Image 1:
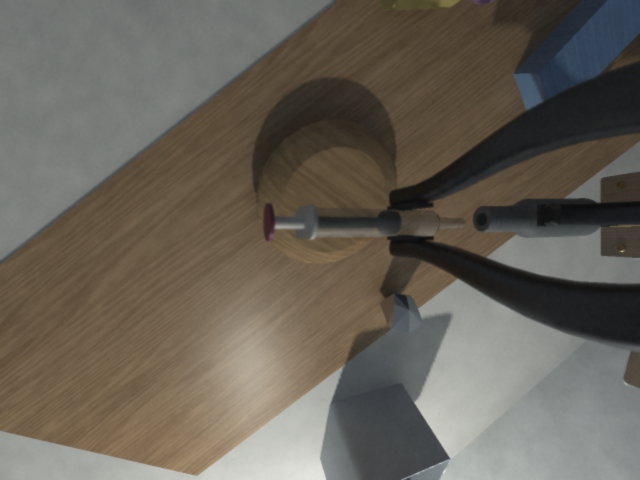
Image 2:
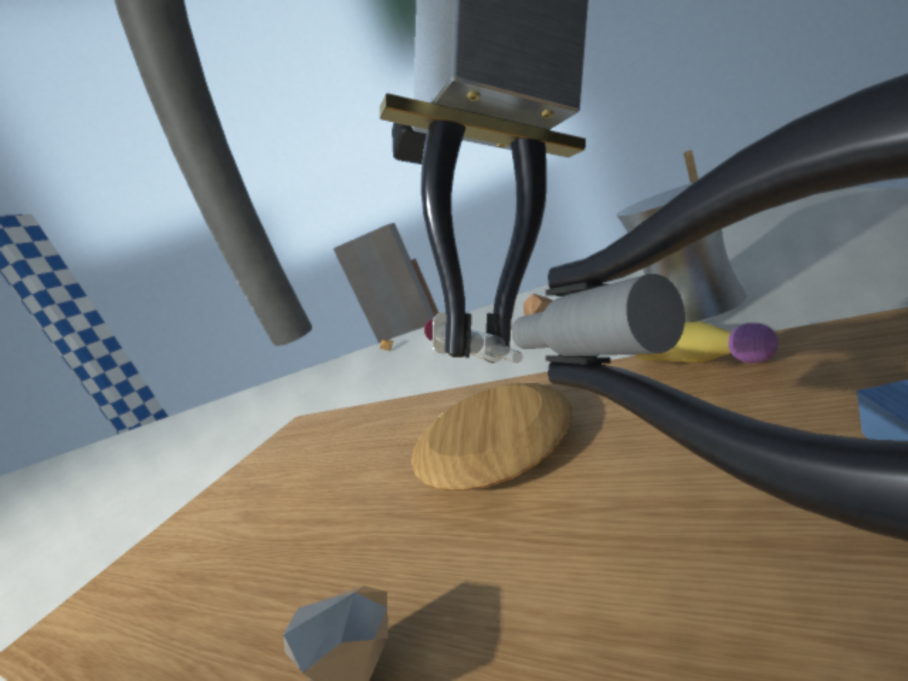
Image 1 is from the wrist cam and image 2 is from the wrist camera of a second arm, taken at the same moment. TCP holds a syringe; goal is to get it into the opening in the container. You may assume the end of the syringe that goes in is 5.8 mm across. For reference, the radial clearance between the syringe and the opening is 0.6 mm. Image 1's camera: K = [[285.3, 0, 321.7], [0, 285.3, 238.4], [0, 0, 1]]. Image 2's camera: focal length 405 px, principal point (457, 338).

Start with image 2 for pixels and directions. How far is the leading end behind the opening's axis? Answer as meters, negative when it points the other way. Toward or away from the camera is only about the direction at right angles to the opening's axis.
-0.002
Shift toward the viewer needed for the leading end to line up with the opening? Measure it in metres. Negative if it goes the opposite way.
-0.002
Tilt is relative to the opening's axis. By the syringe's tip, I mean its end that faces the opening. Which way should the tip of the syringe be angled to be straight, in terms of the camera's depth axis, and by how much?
Away from the camera, 2°
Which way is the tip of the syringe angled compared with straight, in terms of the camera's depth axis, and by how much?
Toward the camera, 2°
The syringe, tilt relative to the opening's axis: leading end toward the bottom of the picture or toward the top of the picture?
Down
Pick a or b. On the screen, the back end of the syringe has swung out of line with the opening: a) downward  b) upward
b
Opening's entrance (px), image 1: (481, 219)
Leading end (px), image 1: (461, 223)
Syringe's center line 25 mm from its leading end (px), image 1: (423, 222)
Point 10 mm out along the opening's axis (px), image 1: (463, 219)
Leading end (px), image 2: (517, 357)
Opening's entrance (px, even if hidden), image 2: (525, 332)
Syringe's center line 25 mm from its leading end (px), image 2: (489, 347)
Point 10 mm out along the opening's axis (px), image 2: (512, 334)
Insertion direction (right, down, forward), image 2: [0.38, -0.07, -0.92]
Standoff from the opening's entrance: 0.004 m
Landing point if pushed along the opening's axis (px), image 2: (522, 356)
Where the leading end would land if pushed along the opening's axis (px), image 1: (468, 222)
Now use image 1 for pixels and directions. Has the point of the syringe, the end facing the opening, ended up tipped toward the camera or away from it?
Away from it
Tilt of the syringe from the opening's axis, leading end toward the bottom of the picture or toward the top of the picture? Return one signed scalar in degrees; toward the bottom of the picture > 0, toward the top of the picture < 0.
1
